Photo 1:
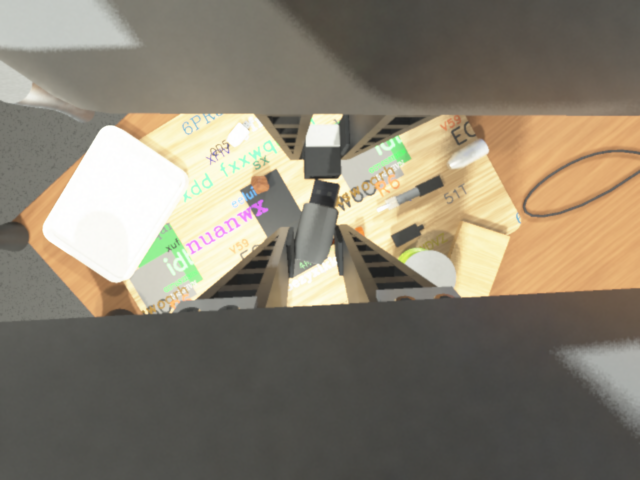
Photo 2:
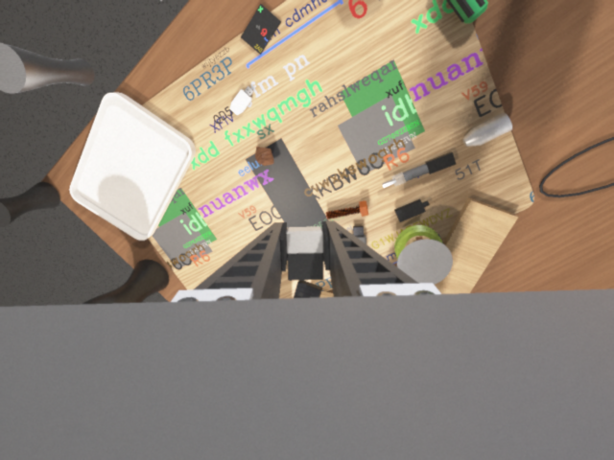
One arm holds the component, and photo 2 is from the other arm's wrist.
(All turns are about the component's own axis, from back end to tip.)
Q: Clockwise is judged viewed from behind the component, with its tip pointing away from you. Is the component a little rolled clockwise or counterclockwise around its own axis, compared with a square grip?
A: Counterclockwise

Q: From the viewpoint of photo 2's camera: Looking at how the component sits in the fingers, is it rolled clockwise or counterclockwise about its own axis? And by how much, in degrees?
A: Clockwise, 12°

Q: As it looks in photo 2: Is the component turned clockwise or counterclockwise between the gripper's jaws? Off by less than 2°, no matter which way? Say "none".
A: Clockwise

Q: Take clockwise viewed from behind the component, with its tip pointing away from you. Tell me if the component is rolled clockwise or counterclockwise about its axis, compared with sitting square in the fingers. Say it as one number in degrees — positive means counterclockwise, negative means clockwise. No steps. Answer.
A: 12
